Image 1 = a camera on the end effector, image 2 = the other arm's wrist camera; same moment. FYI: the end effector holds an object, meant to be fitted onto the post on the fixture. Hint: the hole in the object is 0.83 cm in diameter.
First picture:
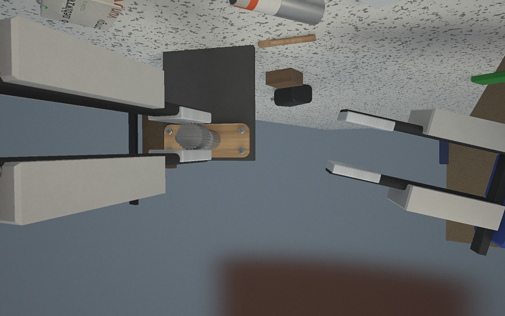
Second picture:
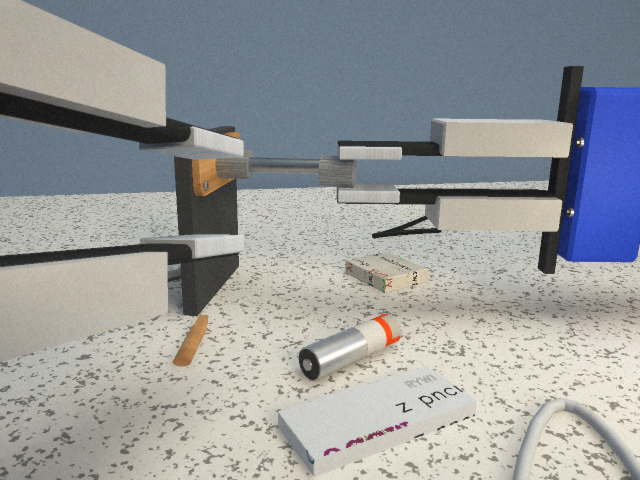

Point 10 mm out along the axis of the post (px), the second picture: (341, 167)
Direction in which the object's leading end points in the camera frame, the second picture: [-0.98, -0.07, 0.21]
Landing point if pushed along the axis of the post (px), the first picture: (199, 137)
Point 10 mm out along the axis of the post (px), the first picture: (172, 137)
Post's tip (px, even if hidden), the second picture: (322, 166)
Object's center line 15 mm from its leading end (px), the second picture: (350, 172)
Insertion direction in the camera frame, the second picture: [-0.99, -0.04, 0.13]
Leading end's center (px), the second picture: (321, 170)
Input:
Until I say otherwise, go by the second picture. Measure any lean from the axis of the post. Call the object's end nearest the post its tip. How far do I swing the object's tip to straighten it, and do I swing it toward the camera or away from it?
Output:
4.9°, toward the camera
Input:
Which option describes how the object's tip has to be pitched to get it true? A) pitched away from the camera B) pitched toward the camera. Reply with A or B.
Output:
B
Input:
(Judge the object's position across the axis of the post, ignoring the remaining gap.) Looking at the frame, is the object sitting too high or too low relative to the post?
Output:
Too low
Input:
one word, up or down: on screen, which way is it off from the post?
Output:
down
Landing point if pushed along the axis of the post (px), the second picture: (319, 170)
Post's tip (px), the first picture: (180, 137)
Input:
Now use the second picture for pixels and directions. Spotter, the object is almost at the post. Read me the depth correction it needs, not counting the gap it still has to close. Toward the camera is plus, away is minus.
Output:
-12.8 mm
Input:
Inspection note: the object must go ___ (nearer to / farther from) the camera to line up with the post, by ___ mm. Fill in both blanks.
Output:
Farther from, 12.8 mm
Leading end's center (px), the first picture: (198, 137)
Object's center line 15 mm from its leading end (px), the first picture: (190, 136)
